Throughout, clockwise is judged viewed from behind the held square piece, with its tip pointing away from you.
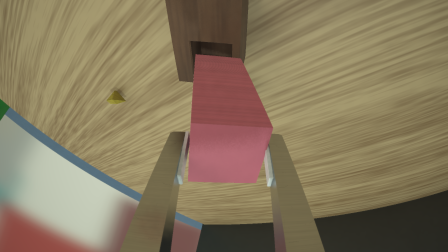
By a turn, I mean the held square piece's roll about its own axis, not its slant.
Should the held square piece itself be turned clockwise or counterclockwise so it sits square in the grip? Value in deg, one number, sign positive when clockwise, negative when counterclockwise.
-7
